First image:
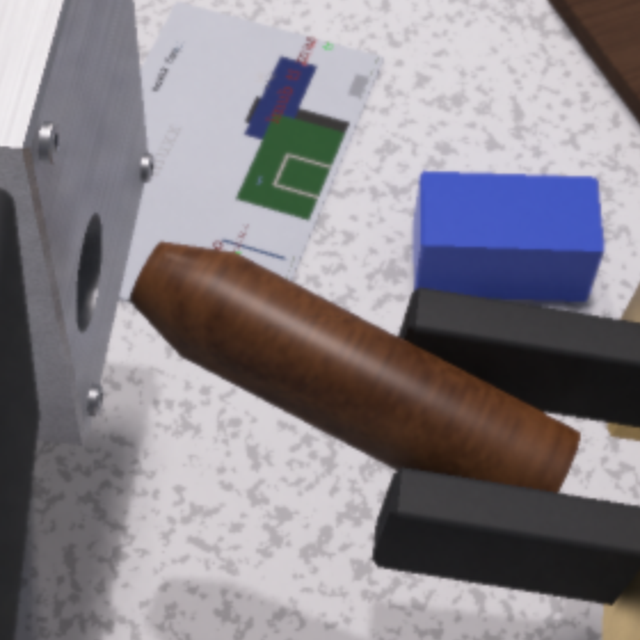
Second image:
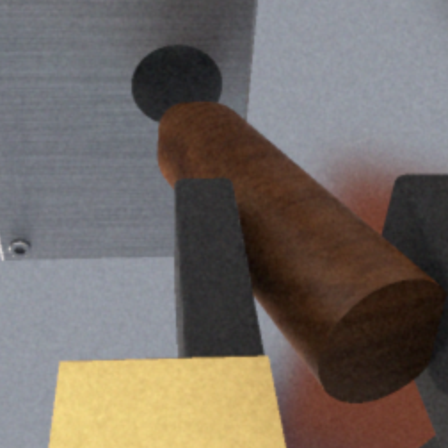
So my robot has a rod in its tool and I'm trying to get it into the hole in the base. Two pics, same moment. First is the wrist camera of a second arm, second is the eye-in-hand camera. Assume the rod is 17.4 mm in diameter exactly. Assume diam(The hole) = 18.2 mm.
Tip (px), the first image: (145, 271)
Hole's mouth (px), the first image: (89, 273)
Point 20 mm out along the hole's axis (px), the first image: (221, 288)
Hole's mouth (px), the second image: (176, 87)
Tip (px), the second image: (182, 127)
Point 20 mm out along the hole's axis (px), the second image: (181, 146)
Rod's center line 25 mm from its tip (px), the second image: (235, 183)
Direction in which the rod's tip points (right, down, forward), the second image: [-0.33, -0.49, 0.81]
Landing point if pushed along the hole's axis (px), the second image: (180, 102)
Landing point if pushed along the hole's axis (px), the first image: (86, 264)

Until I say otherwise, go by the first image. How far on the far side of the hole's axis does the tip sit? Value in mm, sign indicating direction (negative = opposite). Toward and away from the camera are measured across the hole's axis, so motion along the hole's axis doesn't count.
-3.4

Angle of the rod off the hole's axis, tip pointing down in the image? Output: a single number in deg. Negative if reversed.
-21

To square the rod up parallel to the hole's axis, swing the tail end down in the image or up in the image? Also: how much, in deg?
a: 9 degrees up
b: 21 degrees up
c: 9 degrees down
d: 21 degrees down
b
